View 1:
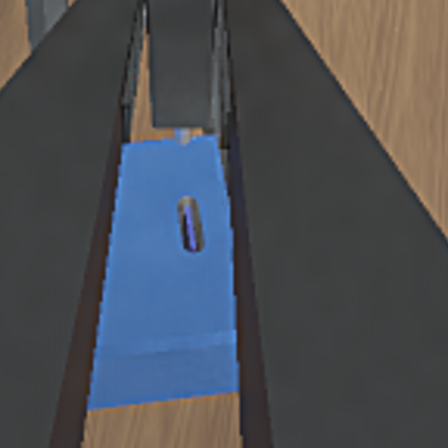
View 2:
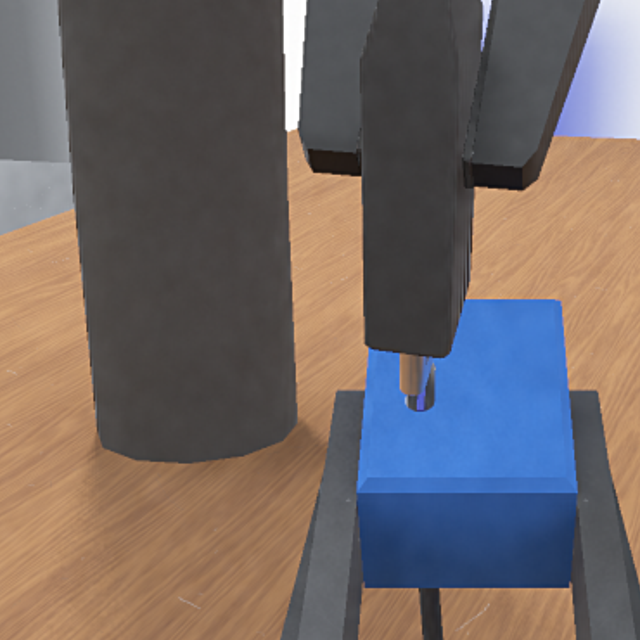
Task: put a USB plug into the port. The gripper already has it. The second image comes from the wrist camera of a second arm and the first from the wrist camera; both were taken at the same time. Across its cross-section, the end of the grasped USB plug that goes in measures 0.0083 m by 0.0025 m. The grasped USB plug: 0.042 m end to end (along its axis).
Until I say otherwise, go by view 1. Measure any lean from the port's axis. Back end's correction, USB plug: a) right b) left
a
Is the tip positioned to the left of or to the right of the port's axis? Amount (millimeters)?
2 mm left
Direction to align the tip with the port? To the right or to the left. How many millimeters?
2 mm right
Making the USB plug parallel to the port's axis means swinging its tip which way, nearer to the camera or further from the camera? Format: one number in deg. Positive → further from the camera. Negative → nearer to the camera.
-2
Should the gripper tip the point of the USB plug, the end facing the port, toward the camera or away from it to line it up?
Toward the camera
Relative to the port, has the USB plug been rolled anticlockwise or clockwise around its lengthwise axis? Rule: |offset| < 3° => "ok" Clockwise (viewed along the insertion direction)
clockwise
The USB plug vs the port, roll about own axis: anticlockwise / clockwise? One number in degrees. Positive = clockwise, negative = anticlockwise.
+9
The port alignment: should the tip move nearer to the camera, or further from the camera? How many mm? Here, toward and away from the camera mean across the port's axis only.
10 mm nearer
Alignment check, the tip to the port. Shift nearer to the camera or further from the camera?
nearer
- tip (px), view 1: [182, 121]
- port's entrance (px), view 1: [190, 223]
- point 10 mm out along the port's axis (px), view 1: [193, 183]
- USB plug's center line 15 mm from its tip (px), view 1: [182, 53]
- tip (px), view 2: [417, 371]
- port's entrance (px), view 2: [420, 384]
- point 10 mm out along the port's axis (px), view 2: [418, 313]
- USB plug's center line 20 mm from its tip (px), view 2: [420, 199]
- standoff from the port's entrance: 10 mm
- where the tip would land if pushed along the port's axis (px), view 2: [420, 446]
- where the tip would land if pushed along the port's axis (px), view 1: [180, 164]
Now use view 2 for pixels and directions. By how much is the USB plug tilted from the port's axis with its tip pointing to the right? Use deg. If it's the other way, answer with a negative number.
-2
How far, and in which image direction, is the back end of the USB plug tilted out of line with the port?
2° to the right
